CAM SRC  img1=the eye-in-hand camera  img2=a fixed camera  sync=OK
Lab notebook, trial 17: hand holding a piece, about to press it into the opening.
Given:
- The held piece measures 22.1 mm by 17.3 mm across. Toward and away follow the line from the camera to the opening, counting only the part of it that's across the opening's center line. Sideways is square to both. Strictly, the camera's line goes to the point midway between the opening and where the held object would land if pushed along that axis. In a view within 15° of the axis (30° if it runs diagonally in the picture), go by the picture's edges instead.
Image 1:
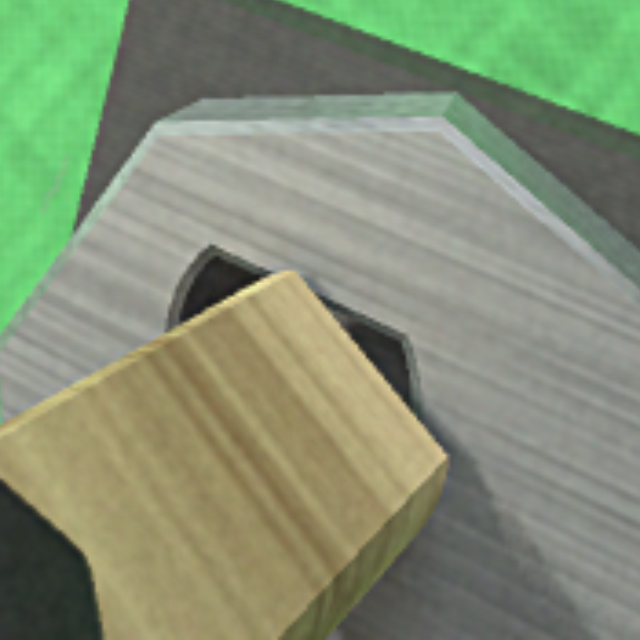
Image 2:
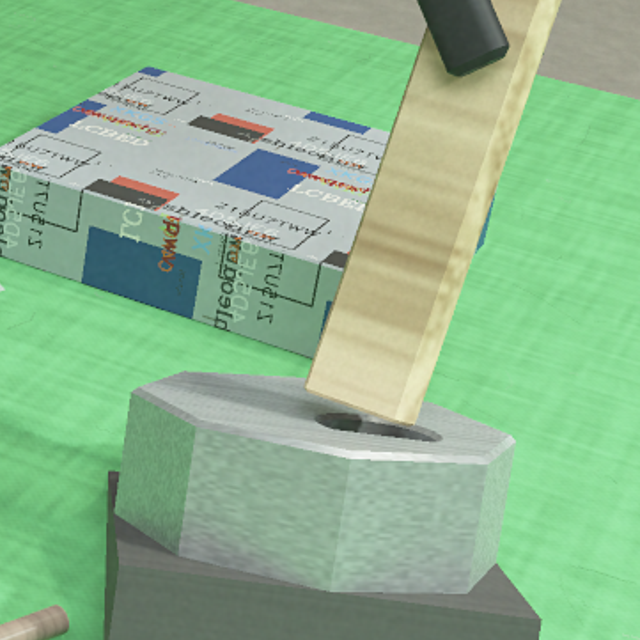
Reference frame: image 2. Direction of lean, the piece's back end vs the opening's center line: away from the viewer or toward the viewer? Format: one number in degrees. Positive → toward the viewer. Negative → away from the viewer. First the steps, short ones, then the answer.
If it were straight, the piece would be seen about 80° from end-on
It's seen about 87° from end-on
Its back end leans 87 - 80 = 7° away from the viewer, so its tip points toward the viewer
Final answer: -7
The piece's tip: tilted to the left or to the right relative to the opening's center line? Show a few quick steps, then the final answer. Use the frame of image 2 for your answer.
Tip at (357, 408)
50 mm back along its center line: (443, 159)
If it were straight, that would be at (398, 148)
The difference has a component of 46.6 px to the right
At about 5.42 px/mm, that's 46.6 / 5.42 = 8.6 mm
Its back end leans asin(8.6 / 50) = 10° that way, so its tip points to the left
Final answer: Left
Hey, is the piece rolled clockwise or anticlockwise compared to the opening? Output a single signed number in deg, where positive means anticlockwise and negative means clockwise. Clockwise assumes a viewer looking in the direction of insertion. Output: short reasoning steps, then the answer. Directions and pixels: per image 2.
Across its tip, its midline runs from (308, 391) to (408, 426)
Matched to the opening, that would run from (306, 391) to (409, 425)
So it's rolled about 27° clockwise
Final answer: -27
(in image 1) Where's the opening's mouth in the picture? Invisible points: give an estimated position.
(289, 371)
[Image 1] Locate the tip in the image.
(329, 404)
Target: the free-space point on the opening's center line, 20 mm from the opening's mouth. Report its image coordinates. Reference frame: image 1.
(253, 430)
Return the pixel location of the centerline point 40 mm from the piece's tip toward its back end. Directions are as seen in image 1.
(145, 551)
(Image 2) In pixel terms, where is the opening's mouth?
(378, 428)
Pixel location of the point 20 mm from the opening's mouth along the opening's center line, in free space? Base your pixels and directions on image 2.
(394, 325)
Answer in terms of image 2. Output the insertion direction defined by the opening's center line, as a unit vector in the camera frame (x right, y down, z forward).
[-0.12, 0.98, 0.15]
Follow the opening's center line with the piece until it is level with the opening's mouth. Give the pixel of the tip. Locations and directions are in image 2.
(355, 424)
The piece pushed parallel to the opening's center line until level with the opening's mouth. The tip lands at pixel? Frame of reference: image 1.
(333, 395)
